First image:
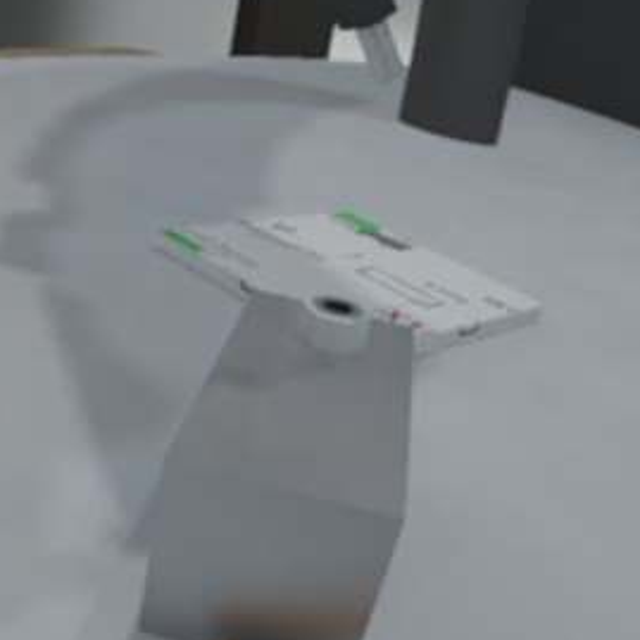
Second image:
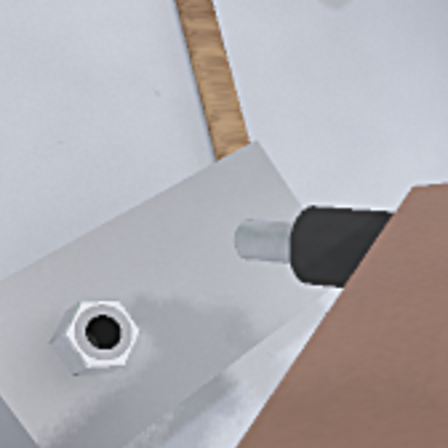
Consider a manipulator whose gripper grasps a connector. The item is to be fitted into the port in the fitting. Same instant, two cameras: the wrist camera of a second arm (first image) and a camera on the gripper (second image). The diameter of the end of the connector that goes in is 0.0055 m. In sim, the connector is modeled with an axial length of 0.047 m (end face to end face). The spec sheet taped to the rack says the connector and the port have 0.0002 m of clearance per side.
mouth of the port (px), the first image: [337, 307]
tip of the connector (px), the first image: [390, 79]
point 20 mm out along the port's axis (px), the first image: [361, 204]
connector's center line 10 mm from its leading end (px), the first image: [370, 24]
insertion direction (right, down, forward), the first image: [-0.15, 0.87, 0.46]
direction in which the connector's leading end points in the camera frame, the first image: [0.40, 0.77, 0.49]
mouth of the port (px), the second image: [103, 332]
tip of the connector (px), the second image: [242, 238]
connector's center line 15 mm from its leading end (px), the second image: [337, 247]
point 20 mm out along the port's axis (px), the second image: [151, 301]
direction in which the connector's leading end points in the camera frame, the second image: [-0.91, -0.09, 0.39]
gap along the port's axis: 43.4 mm
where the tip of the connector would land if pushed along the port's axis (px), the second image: [122, 316]
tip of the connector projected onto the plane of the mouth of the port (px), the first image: [338, 316]
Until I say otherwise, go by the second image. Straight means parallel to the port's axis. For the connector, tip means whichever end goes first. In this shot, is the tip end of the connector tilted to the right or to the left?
It's tilted to the left.
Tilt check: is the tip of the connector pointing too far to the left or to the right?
left
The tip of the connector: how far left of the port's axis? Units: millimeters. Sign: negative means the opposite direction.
-2.8
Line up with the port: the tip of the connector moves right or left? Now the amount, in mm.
left, 2.8 mm
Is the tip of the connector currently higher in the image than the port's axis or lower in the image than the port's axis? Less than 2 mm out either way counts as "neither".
higher
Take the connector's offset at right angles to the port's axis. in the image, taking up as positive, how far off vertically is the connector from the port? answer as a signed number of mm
+3.3 mm
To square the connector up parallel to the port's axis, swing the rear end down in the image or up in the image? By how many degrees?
up, 13.0 deg
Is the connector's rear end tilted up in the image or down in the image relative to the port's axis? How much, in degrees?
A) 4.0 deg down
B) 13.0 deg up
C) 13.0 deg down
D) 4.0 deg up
C
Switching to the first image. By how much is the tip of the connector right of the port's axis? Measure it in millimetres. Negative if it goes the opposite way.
+0.4
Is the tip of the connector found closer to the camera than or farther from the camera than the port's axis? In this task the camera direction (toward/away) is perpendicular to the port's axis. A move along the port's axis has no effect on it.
closer
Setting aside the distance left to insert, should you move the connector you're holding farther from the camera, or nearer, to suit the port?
Farther
